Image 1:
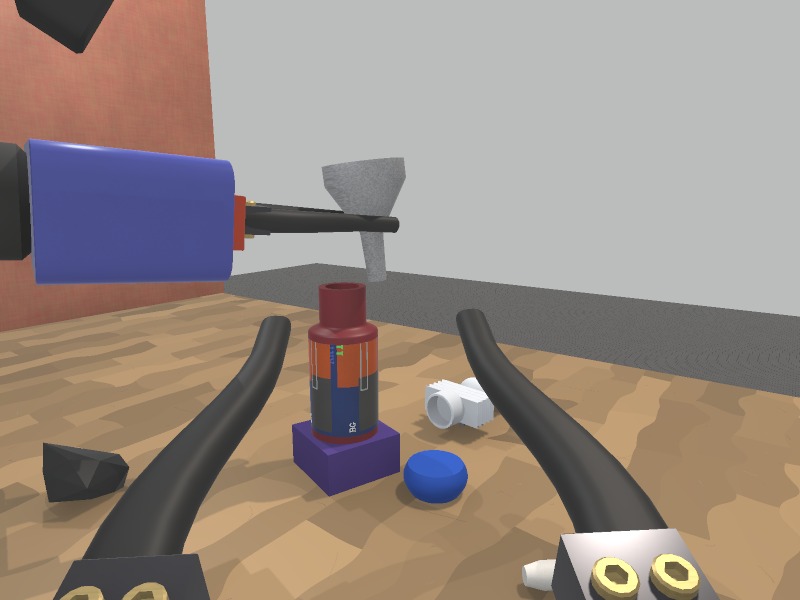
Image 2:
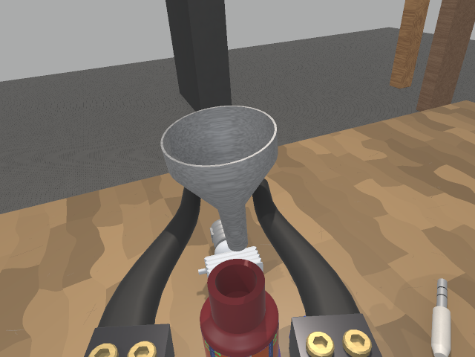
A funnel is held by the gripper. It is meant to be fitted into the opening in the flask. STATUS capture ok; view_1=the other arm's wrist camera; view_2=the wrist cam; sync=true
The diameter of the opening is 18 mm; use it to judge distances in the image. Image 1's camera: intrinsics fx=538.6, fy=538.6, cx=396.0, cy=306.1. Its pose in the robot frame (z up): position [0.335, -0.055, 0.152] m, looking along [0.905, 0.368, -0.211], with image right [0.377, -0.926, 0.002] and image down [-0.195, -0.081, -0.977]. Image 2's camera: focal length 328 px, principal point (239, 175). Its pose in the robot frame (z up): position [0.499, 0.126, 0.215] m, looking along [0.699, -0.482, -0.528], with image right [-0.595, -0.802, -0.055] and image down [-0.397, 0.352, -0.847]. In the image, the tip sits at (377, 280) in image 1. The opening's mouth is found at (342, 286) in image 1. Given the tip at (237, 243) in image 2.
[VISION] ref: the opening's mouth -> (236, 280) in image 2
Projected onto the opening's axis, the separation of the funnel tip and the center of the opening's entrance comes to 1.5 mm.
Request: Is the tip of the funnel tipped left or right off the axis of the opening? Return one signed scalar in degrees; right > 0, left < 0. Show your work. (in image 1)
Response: Tip at (377, 280)
50 mm back along its center line: (365, 185)
If it were straight, that would be at (377, 185)
The difference has a component of 11.2 px left
At about 1.92 px/mm, that's 11.2 / 1.92 = 5.8 mm
Its top leans asin(5.8 / 50) = 7° that way, so its tip points right
So: 7
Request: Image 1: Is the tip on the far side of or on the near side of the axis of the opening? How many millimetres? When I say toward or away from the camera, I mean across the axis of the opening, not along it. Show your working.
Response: Image 1: tip at (377, 280), opening at (342, 286)
Image 2: tip at (237, 243), opening at (236, 280)
Let g be the gap along the axis, d the offset away from image 1's camera, and s the offset to the right in image 1
s ≈ 18.8 mm
In image 1 it looks 3.0 mm out along the axis: 0.98 g + 0.17 d - 0.01 s = 3.0
In image 2 it looks 2.4 mm across the axis (right is positive): -0.85 d + 0.53 s = 2.4
Solving: g = 1.7 mm, d = 8.9 mm
So: 8.9 mm to the far side
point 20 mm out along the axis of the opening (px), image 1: (341, 247)
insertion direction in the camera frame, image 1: [0.00, 0.98, 0.21]
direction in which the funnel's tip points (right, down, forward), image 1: [0.12, 0.97, 0.21]
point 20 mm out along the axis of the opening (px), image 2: (232, 245)
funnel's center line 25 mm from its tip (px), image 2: (231, 205)
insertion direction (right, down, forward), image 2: [0.05, 0.85, 0.53]
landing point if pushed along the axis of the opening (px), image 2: (237, 245)
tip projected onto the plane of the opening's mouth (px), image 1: (377, 282)
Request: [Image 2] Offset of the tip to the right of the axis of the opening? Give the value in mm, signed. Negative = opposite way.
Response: 2.2
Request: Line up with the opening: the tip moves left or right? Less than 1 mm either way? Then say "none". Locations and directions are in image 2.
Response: left
